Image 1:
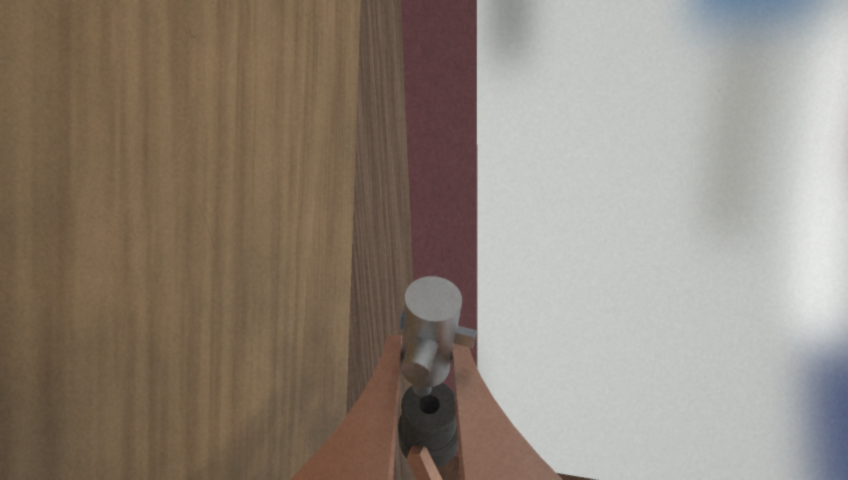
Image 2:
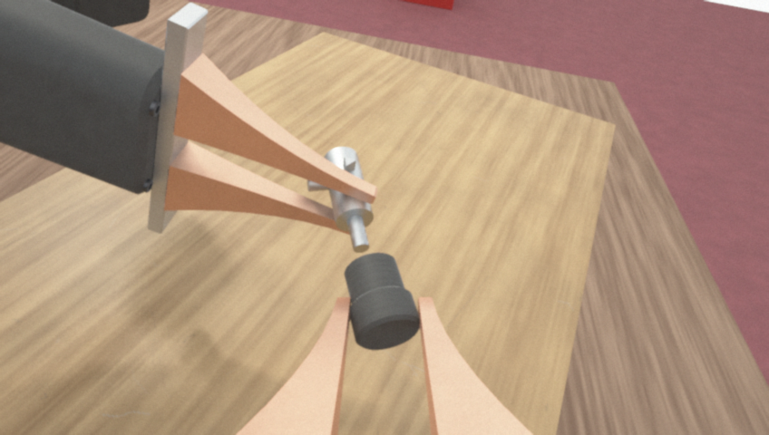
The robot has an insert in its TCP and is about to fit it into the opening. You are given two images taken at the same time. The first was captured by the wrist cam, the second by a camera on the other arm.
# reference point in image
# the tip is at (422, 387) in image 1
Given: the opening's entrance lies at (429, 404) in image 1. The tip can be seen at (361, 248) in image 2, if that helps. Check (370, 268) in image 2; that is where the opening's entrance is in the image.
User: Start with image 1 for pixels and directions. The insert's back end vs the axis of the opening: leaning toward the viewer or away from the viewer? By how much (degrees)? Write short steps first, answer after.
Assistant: Tip at (422, 387)
30 mm back along its center line: (429, 328)
If it were straight, that would be at (421, 328)
The difference has a component of 0.3 px away from the viewer
At about 3.17 px/mm, that's 0.3 / 3.17 = 0.1 mm
Its back end leans asin(0.1 / 30) = 0° that way
So: 0°
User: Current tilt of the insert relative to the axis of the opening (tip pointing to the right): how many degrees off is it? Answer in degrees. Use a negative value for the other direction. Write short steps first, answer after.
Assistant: Tip at (422, 387)
30 mm back along its center line: (429, 328)
If it were straight, that would be at (421, 328)
The difference has a component of 8.1 px to the right
At about 3.84 px/mm, that's 8.1 / 3.84 = 2.1 mm
Its back end leans asin(2.1 / 30) = 4° that way, so its tip points to the left
So: -4
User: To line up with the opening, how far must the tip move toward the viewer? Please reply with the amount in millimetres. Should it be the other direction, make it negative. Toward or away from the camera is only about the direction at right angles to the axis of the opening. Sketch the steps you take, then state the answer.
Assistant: Image 1: tip at (422, 387), opening at (429, 404)
Image 2: tip at (361, 248), opening at (370, 268)
Let g be the gap along the axis, d the offset away from image 1's camera, and s the offset to the right in image 1
s ≈ -2.2 mm
In image 1 it looks 4.7 mm out along the axis: 0.47 g + 0.88 d + 0.01 s = 4.7
In image 2 it looks 7.3 mm out along the axis: 0.84 g - 0.27 d + 0.46 s = 7.3
Solving: g = 9.9 mm, d = 0.1 mm
So: 0.1
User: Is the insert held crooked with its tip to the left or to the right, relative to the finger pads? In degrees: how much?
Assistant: 4° left
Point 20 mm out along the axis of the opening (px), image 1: (429, 370)
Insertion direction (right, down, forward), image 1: [0.00, 0.71, 0.71]
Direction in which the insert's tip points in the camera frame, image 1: [-0.07, 0.71, 0.70]
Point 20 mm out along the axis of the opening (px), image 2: (357, 222)
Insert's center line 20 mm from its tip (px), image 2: (350, 203)
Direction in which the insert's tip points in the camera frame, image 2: [0.22, 0.80, -0.56]
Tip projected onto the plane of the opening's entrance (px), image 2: (368, 271)
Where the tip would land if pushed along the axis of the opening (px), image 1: (422, 404)
